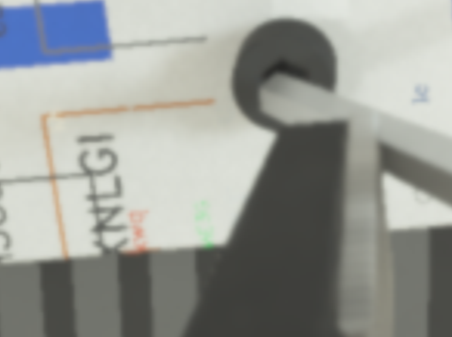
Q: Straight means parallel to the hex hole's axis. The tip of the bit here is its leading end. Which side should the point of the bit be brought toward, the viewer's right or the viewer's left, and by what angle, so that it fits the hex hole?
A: The viewer's right, 11°

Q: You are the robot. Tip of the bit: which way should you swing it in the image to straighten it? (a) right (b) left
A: a

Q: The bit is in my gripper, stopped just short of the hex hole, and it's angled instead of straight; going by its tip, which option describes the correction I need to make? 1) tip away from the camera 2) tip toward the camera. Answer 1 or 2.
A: 2

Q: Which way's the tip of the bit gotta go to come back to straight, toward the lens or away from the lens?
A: Toward
